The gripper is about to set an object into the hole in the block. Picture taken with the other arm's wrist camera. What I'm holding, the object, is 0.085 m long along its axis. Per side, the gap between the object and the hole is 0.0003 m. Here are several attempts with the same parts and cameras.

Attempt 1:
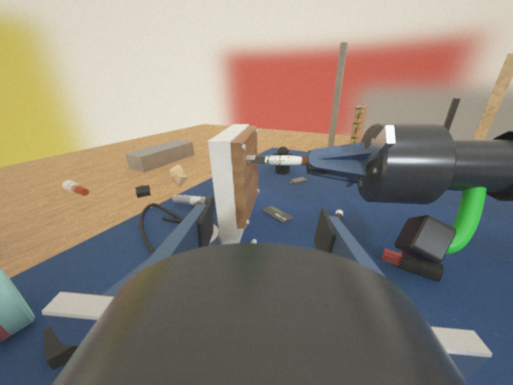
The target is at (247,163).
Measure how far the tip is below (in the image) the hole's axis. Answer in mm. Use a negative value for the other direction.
-4.6
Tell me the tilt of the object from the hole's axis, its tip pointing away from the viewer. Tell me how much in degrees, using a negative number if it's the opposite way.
0
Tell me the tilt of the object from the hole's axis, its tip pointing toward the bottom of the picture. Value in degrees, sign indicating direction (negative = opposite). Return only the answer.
0
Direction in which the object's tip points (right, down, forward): [-0.99, -0.05, 0.15]

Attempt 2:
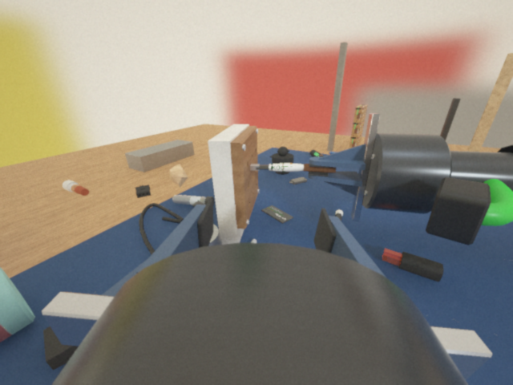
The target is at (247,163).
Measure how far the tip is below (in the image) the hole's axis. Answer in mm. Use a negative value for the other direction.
3.3
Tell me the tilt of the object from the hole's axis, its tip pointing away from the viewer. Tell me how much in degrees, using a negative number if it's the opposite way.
-3
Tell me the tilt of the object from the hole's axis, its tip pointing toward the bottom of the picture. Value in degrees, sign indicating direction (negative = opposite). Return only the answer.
1
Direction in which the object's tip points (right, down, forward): [-0.99, -0.02, 0.11]
